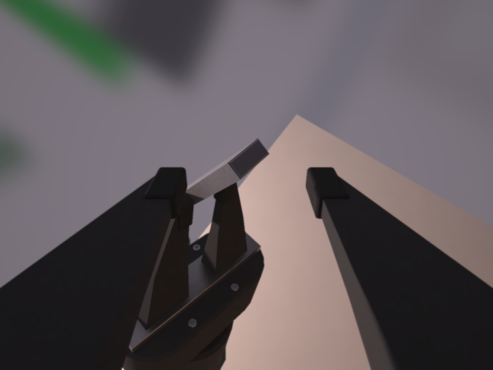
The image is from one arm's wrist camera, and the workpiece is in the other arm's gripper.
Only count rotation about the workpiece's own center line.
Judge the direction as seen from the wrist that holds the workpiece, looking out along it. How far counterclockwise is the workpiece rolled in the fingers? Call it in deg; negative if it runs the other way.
-9.0
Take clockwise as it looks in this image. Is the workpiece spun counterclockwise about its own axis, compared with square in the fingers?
Yes
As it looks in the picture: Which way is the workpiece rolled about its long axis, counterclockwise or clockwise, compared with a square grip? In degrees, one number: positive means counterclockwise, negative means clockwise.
9.0
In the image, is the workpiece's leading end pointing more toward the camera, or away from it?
Toward
